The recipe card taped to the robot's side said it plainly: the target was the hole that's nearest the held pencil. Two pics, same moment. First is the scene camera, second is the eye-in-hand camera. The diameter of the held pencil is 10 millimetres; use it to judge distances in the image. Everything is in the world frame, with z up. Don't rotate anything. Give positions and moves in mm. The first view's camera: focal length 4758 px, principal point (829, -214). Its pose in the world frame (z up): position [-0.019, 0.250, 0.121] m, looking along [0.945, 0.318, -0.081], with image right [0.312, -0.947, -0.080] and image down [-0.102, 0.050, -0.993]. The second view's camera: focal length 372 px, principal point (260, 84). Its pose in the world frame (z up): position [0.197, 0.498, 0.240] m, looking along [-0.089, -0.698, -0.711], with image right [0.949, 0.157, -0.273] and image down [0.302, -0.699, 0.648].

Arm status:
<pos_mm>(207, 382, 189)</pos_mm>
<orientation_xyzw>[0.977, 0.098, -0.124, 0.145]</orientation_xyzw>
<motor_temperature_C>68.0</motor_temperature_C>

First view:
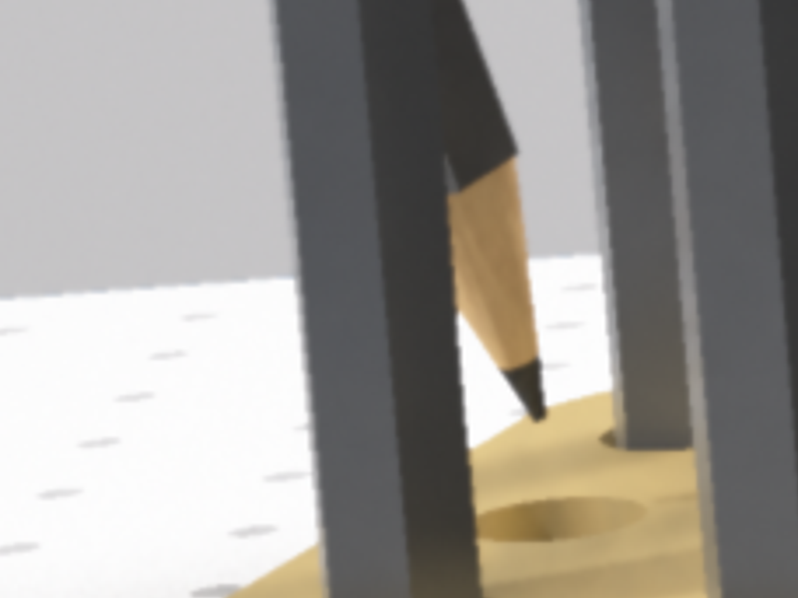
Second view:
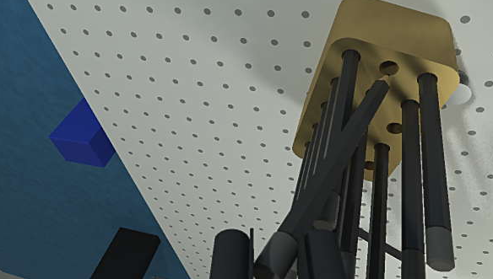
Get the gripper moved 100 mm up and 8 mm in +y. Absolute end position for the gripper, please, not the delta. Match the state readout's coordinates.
(207, 390, 289)

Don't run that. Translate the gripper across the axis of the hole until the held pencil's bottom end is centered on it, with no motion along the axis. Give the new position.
(207, 382, 189)

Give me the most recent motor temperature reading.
68.0 C
